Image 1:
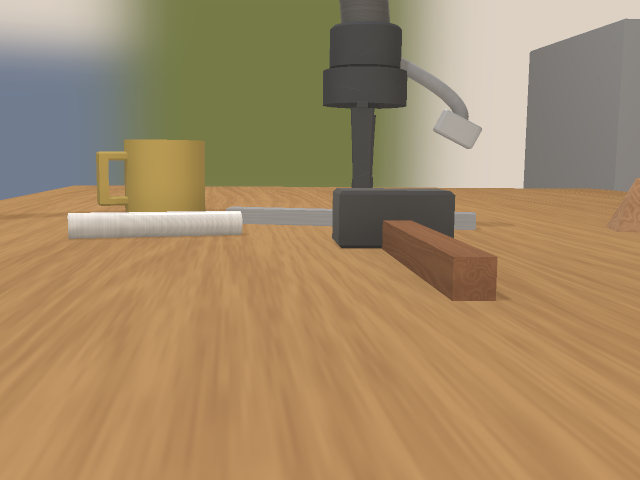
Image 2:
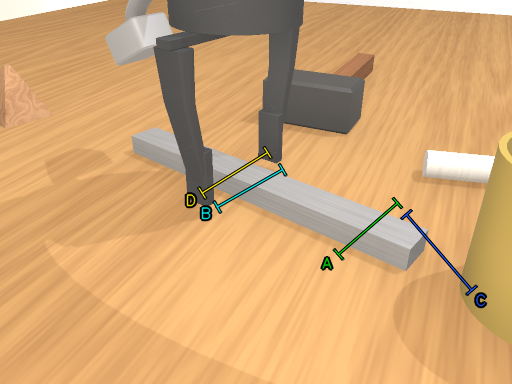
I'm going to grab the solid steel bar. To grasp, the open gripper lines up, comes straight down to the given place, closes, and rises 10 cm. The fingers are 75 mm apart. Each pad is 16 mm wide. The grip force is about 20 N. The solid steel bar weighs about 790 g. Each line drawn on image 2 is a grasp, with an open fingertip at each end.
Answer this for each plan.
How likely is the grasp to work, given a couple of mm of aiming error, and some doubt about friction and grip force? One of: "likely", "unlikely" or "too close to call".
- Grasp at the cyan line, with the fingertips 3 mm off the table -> likely
